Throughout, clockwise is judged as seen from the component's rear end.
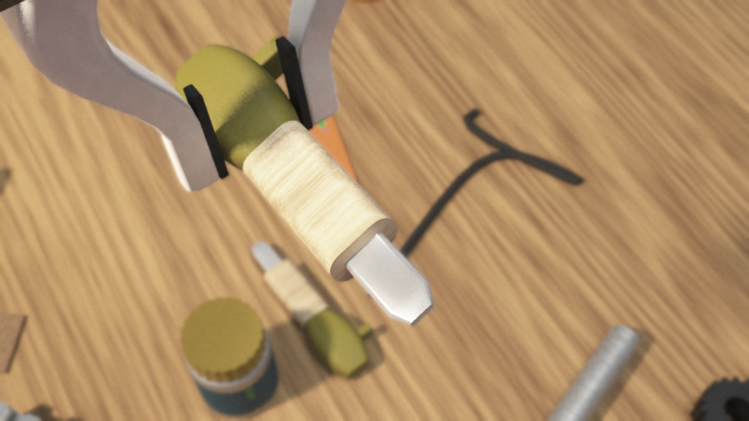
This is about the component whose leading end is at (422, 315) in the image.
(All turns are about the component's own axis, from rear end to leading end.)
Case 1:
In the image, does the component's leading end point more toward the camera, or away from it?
Toward

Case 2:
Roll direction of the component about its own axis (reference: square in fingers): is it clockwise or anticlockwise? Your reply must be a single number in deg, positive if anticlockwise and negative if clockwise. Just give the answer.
-20
